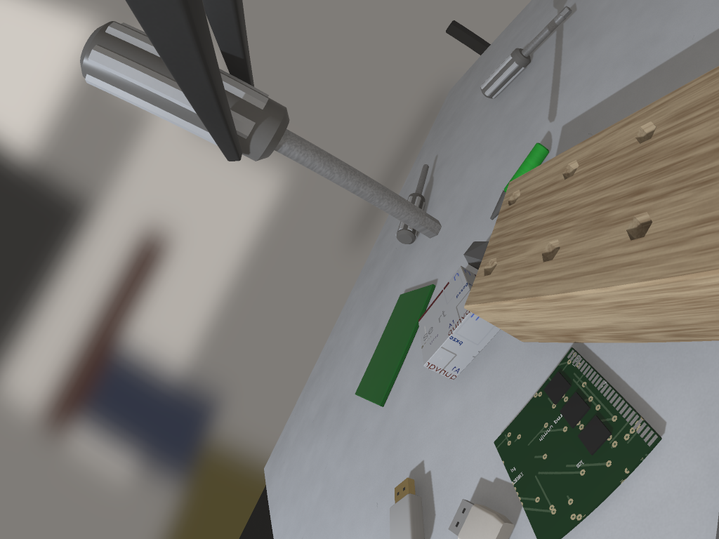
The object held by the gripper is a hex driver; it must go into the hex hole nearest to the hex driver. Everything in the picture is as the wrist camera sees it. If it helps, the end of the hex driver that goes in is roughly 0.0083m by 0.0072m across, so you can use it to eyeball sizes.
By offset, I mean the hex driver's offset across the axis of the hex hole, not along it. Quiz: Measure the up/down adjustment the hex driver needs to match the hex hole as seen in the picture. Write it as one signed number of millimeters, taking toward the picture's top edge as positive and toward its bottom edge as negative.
-0.8 mm
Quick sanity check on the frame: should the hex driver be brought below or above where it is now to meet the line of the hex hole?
Below
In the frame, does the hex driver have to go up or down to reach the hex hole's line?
It has to go down in the frame.
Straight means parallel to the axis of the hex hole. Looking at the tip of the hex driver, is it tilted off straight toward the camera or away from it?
Away
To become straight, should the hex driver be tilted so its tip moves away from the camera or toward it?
It should be tilted so its tip moves toward the camera.
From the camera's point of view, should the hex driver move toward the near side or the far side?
Toward the near side.
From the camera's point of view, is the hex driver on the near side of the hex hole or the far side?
The far side.
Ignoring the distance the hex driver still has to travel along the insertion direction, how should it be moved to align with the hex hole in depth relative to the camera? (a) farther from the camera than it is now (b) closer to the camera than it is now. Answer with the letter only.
b
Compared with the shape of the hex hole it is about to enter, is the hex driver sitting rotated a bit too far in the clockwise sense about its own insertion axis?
No
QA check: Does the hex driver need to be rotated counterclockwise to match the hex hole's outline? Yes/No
No
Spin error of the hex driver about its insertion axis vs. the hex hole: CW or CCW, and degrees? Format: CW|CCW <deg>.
CCW 15
